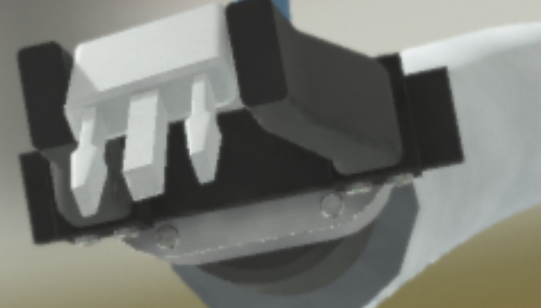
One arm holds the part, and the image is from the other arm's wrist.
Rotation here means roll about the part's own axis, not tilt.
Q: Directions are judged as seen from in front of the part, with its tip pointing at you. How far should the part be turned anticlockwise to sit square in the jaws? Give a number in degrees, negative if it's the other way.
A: -5
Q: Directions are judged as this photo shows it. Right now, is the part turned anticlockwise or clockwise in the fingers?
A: anticlockwise
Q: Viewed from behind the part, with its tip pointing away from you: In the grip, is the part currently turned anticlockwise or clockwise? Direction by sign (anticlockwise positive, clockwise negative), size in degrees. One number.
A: -5
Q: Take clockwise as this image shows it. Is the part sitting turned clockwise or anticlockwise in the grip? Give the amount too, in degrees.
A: 5° anticlockwise
